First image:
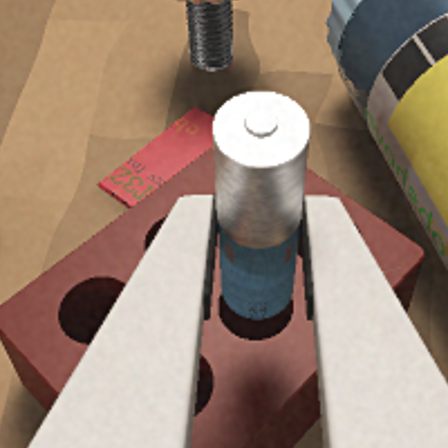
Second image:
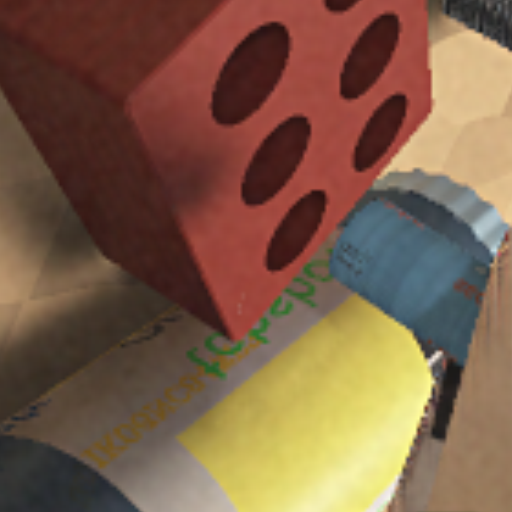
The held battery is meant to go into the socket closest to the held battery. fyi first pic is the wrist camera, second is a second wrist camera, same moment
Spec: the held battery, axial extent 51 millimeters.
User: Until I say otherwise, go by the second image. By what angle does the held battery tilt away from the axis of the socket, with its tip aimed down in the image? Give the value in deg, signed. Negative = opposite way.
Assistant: -2
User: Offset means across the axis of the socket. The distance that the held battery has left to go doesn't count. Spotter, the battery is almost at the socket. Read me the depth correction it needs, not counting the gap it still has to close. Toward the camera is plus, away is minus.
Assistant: -7 mm
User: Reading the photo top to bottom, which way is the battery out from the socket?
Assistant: Toward the bottom
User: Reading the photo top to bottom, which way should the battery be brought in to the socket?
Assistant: Toward the top
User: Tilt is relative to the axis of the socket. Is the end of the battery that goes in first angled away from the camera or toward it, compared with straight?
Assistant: away
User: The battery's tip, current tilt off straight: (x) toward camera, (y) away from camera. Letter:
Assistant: y
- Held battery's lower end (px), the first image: (257, 286)
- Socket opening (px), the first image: (255, 305)
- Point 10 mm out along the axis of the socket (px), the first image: (256, 281)
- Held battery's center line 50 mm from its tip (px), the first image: (261, 126)
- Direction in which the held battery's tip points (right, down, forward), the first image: [-0.02, 0.63, 0.78]
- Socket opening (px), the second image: (276, 161)
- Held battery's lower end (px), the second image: (359, 237)
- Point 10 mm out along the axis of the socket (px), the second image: (325, 191)
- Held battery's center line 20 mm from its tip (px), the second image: (462, 307)
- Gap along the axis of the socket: 22 mm
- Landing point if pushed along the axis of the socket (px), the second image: (248, 169)
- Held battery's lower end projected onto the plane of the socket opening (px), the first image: (256, 338)
